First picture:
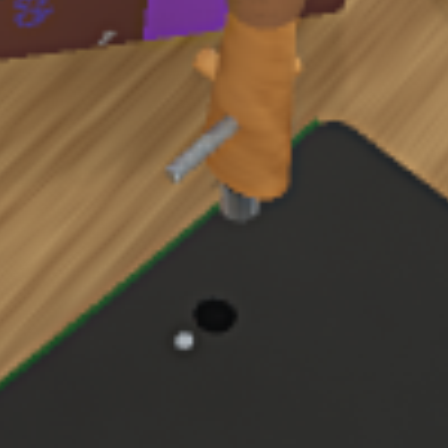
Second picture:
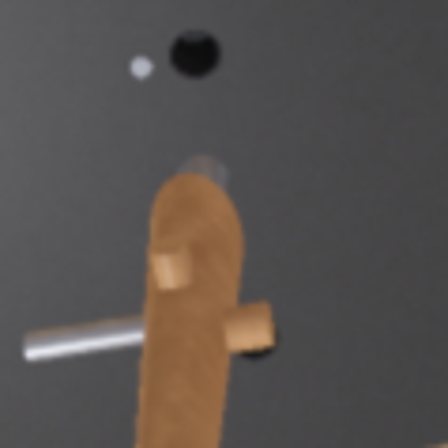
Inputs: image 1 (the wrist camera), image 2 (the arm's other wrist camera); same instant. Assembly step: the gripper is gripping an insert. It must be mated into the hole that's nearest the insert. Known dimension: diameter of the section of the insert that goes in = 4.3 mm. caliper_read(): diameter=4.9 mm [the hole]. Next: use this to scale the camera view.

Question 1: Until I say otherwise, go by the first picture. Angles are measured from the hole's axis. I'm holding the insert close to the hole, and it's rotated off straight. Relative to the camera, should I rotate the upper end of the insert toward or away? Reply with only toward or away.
away
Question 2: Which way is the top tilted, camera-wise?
Toward the camera.
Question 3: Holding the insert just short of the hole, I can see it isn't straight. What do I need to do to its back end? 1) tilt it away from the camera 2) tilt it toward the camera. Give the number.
1
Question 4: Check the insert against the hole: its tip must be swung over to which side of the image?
Left
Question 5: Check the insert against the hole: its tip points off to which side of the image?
Right
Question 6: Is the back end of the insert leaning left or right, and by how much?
Left, 2°
